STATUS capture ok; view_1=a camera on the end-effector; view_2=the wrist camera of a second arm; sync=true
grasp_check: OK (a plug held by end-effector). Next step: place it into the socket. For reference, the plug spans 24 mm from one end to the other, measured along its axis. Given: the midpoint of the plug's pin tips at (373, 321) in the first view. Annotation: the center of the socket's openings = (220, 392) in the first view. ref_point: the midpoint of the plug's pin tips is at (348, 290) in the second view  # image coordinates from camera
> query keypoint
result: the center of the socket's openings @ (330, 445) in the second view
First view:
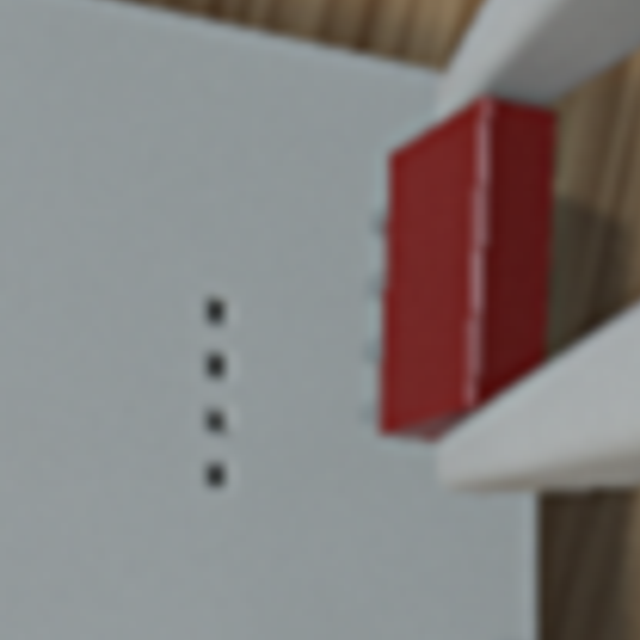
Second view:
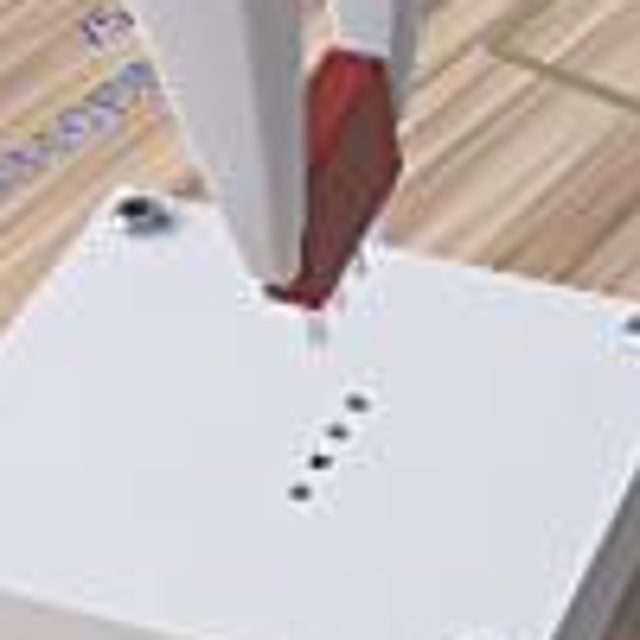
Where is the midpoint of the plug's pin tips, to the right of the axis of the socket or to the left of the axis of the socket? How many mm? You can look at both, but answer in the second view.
4.2 mm right
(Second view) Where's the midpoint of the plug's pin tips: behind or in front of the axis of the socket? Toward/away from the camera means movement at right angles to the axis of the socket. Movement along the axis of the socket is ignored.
in front
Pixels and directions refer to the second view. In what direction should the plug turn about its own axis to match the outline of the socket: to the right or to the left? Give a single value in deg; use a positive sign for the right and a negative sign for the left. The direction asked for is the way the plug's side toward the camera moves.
0.0
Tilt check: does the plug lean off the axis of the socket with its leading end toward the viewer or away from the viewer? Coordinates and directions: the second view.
away
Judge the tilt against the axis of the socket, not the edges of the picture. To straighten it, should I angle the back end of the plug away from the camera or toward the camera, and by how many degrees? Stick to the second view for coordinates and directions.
Away from the camera, 5.0 degrees
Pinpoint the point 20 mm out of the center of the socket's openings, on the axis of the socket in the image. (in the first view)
(303, 332)
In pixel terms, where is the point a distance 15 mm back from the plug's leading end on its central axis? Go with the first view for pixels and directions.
(457, 283)
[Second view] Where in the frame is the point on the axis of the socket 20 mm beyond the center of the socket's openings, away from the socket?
(311, 312)
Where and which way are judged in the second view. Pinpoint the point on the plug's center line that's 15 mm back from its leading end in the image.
(326, 186)
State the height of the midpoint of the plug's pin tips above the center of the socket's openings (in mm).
24.0
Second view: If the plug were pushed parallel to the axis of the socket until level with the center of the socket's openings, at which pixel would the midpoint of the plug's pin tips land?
(369, 452)
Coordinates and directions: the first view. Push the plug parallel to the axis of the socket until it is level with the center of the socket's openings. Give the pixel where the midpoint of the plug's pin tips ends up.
(265, 394)
